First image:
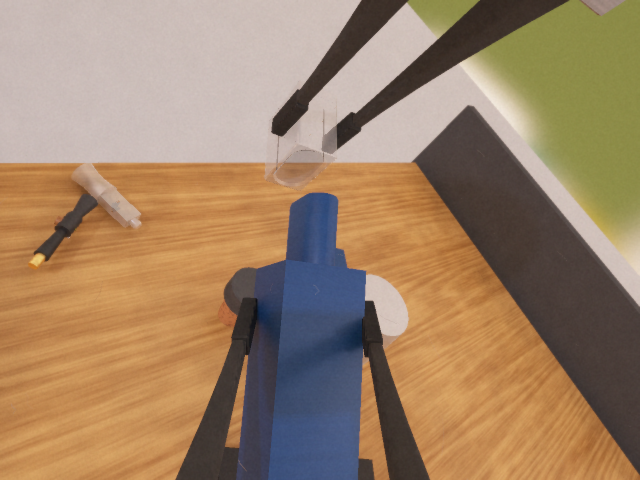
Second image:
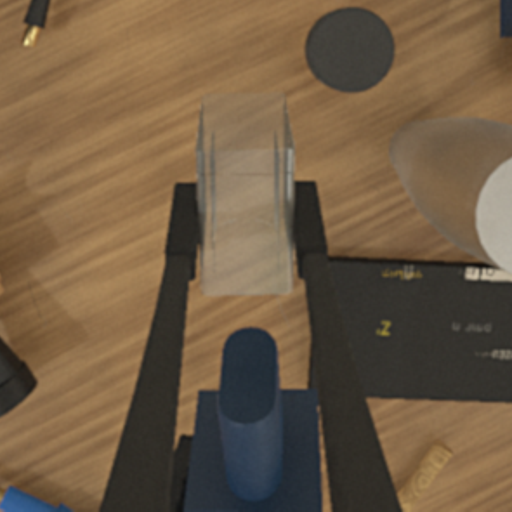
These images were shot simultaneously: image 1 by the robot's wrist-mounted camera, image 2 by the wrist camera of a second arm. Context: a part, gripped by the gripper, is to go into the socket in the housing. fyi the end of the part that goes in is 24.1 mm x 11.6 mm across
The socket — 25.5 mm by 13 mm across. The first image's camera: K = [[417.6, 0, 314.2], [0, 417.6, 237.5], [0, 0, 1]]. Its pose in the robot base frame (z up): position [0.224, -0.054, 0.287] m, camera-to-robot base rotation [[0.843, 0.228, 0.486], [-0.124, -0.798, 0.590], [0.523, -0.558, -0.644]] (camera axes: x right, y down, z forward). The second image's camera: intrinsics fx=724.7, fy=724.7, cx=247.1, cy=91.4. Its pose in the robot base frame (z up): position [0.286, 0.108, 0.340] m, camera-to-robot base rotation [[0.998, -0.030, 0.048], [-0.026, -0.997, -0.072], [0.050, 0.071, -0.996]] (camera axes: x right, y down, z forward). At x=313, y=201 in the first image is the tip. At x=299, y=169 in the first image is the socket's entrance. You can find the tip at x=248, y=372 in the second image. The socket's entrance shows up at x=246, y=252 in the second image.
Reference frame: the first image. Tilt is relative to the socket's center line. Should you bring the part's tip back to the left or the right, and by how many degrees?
The left, 2°
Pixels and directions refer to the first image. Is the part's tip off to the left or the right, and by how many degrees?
The right, 2°
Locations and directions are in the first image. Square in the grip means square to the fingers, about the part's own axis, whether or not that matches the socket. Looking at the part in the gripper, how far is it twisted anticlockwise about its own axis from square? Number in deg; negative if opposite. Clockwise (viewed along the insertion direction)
-25
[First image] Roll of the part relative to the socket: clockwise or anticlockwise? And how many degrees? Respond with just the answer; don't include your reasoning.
4° anticlockwise
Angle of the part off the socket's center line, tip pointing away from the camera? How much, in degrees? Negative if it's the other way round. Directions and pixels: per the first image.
-12
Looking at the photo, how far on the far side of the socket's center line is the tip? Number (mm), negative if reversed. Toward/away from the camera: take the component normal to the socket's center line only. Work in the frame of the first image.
-11
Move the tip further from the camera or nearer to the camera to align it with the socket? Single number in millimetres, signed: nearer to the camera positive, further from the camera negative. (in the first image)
-11
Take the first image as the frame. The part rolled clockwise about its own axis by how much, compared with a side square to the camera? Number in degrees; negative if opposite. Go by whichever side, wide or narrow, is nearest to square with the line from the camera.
24
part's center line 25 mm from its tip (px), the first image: x=308, y=272
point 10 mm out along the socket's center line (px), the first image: x=298, y=191
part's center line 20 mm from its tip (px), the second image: x=254, y=434
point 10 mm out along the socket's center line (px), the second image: x=246, y=294
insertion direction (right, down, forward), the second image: [-0.01, -0.94, -0.33]
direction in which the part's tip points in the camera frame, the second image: [-0.07, -0.86, -0.51]
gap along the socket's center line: 20 mm
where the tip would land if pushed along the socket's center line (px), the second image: x=247, y=287
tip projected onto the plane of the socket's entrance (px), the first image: x=314, y=154
